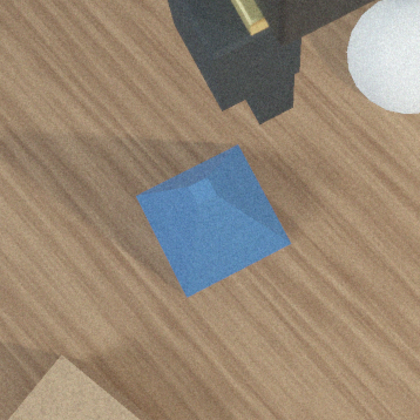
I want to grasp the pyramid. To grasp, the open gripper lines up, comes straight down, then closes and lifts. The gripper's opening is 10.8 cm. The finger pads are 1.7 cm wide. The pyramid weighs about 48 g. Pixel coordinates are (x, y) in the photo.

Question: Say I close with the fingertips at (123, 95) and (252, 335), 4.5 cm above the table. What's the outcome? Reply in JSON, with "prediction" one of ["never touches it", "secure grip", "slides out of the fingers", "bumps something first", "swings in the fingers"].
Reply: {"prediction": "secure grip"}
